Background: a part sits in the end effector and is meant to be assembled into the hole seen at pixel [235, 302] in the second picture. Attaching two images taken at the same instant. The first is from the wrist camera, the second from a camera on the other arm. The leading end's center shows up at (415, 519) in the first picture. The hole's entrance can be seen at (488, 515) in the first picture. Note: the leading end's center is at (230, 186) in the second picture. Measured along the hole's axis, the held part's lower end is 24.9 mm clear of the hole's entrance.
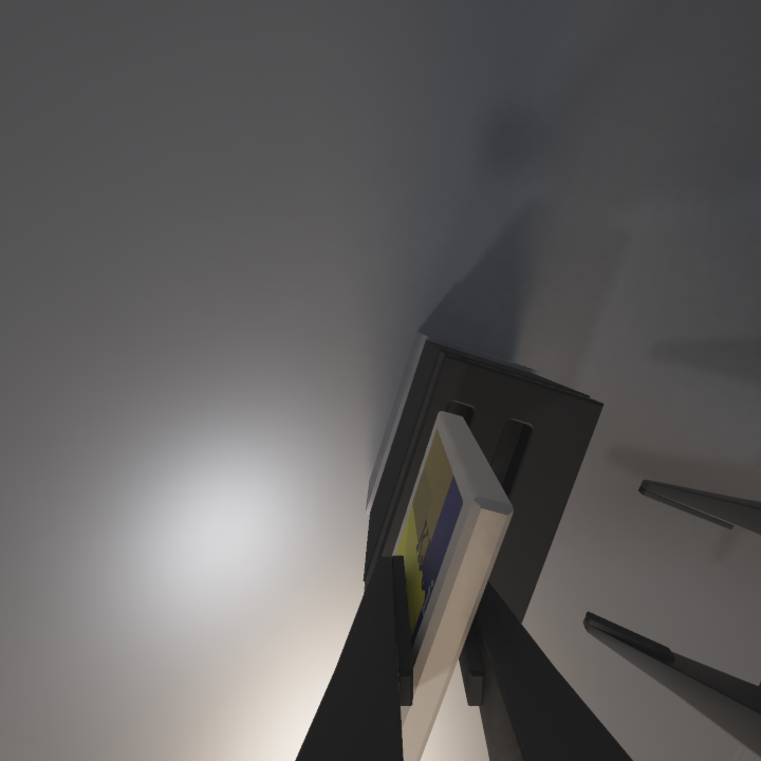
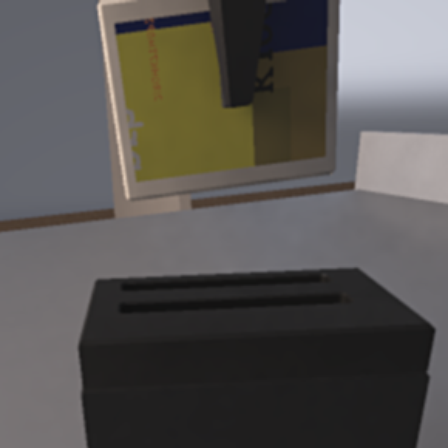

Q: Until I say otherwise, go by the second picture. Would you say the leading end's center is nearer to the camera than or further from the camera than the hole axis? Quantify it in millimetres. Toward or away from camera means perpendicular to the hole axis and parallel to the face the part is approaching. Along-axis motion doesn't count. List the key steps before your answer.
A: The second picture: leading end at (230, 186), hole at (235, 302)
The first picture: leading end at (415, 519), hole at (488, 515)
Let g be the gap along the axis, d the offset away from the second picture's camera, and s the offset to the right in the second picture
s ≈ -1.9 mm
In the second picture it looks 31.5 mm out along the axis: 0.95 g + 0.33 d = 31.5
In the first picture it looks -6.2 mm out along the axis: 0.42 g - 0.72 d - 0.55 s = -6.2
Solving: g = 24.7 mm, d = 24.5 mm
So: Further, 24.5 mm
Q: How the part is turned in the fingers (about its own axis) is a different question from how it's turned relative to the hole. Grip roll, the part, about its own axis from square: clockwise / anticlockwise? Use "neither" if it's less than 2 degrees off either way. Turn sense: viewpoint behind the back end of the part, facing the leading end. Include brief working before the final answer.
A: Across its leading end, its midline runs from (130, 200) to (329, 173)
Square in the fingers, that would run from (135, 205) to (317, 169)
So it's rolled about 16° clockwise
So: Clockwise
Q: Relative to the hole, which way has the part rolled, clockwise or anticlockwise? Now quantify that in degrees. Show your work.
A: Across its leading end, its midline runs from (130, 200) to (329, 173)
Matched to the hole, that would run from (130, 199) to (329, 173)
So it's rolled about 1° anticlockwise
So: Anticlockwise, 1 degree
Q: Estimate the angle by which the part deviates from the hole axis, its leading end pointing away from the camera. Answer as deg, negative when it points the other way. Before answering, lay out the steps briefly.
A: If it were straight, the part would be seen about 82° from end-on
It's seen about 79° from end-on
Its back end leans 82 - 79 = 3° nearer to the camera, so its leading end points further from the camera
So: 3
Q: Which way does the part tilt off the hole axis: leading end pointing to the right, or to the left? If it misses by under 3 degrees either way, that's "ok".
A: Right
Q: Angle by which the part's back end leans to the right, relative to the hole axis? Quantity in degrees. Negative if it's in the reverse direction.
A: -4
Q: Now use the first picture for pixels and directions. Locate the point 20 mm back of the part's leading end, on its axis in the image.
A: (422, 567)
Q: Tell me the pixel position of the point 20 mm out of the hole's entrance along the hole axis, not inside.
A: (504, 546)
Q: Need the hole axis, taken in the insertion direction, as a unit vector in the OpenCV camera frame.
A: [0.02, -0.12, 0.99]
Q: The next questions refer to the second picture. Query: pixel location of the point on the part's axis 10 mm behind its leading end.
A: (227, 148)
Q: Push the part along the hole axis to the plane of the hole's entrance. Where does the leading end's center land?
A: (228, 275)
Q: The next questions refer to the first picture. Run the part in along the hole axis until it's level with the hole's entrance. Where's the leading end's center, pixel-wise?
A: (411, 485)
